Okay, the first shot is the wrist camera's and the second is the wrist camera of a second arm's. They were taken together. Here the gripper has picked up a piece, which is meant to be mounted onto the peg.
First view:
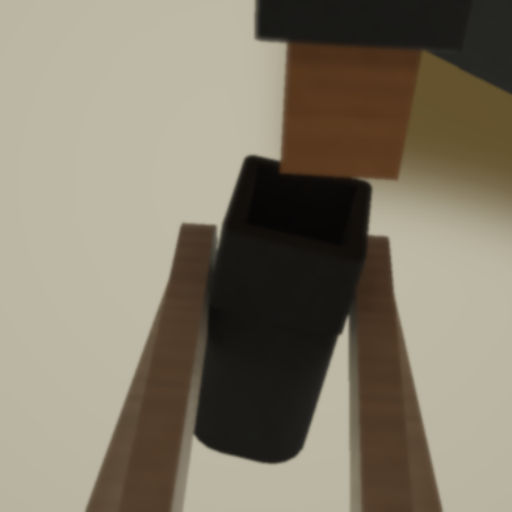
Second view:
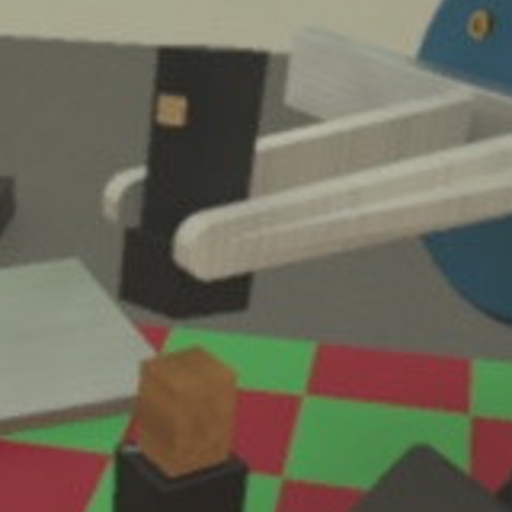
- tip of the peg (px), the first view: (338, 138)
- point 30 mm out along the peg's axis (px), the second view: (201, 203)
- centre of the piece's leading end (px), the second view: (182, 304)
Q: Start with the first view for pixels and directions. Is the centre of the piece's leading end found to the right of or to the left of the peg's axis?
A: left
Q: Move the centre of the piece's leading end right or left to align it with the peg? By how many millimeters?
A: right, 3.6 mm
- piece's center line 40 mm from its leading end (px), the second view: (212, 57)
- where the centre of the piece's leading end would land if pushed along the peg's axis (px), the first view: (307, 137)
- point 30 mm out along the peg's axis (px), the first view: (319, 303)
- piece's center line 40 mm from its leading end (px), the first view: (250, 412)
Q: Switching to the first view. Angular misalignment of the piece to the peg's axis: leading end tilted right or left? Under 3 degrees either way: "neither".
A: right
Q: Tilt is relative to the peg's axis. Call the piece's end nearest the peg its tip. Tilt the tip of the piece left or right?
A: Left
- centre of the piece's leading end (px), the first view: (301, 203)
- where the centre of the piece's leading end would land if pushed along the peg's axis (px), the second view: (178, 358)
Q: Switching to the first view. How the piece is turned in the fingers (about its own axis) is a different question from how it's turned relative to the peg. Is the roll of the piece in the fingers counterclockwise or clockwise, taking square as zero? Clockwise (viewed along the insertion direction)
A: counterclockwise
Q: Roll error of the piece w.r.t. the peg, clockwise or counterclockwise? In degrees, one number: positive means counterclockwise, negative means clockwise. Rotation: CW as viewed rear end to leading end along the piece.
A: +6.2
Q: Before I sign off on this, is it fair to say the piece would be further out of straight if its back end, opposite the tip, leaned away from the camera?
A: No
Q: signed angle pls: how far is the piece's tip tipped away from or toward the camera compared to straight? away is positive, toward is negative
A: +8.8°
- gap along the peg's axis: 10.6 mm
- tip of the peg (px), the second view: (188, 366)
